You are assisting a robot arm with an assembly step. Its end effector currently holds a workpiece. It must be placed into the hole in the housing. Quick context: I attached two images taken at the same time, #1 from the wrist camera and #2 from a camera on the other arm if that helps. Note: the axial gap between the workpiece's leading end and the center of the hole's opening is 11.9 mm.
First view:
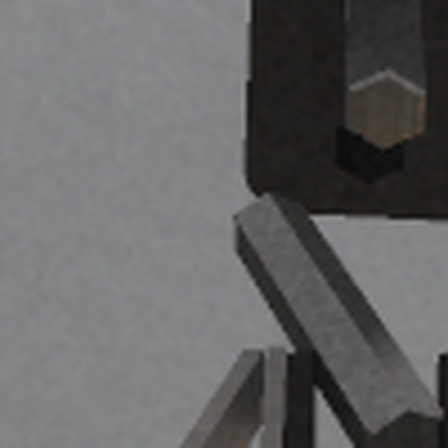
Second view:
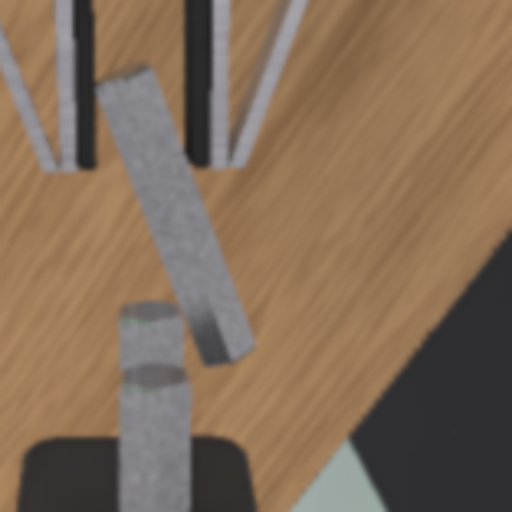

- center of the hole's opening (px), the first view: [370, 148]
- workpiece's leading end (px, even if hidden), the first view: [266, 224]
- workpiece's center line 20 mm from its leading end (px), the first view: [351, 356]
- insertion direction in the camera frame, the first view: [0.00, -0.47, 0.88]
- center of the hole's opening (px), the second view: [147, 462]
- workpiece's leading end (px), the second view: [229, 353]
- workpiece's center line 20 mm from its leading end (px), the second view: [162, 178]
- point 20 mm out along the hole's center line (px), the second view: [147, 285]
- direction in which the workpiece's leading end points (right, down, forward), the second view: [0.36, 0.83, 0.42]
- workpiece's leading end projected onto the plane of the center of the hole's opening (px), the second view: [226, 455]
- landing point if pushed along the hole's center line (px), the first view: [271, 157]
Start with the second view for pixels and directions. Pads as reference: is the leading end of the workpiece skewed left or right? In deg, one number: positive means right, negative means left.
21
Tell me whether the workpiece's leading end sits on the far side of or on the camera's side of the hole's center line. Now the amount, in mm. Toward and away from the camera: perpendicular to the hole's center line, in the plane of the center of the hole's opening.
far side, 1.9 mm
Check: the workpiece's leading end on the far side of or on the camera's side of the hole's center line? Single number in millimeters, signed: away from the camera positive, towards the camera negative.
1.9
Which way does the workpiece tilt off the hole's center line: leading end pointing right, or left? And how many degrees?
right, 21°
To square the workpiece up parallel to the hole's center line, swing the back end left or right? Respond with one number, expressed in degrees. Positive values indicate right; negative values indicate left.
21
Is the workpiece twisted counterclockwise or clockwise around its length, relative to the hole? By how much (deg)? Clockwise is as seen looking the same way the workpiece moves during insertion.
counterclockwise, 3°
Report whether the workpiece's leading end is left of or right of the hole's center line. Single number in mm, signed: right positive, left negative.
8.6
